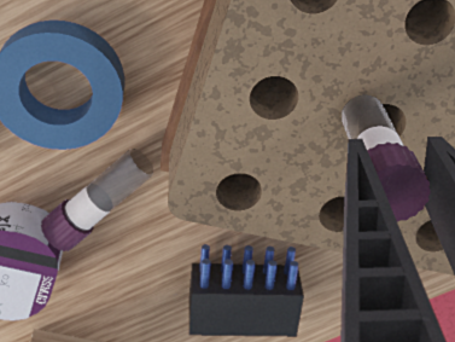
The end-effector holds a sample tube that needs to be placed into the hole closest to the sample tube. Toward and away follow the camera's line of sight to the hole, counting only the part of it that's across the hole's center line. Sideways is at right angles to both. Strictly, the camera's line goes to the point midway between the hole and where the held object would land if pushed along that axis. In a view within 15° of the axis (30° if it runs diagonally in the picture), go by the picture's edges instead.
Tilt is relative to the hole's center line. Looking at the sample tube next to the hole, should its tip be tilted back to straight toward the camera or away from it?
Its tip should be tilted back toward the camera.
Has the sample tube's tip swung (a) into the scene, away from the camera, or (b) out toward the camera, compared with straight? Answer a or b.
a
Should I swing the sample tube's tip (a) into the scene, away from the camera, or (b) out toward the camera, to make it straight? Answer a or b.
b
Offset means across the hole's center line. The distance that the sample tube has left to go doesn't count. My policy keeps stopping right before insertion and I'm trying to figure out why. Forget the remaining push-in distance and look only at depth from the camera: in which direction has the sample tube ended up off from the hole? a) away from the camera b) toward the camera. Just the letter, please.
b
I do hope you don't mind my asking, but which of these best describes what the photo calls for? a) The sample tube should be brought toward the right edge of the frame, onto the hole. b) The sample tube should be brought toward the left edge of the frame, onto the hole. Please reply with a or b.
a
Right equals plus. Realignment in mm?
4 mm
